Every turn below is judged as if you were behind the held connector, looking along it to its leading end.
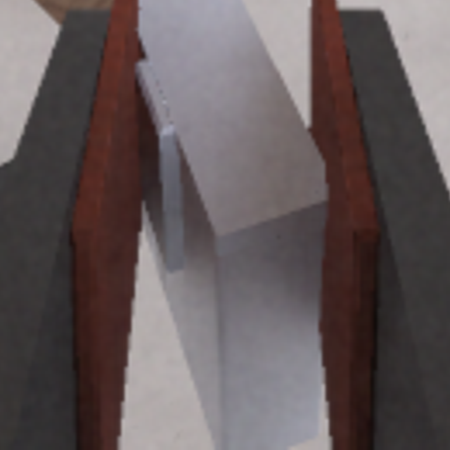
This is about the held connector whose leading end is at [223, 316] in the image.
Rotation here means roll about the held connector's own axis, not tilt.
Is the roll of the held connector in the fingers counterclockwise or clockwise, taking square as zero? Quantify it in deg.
20° counterclockwise
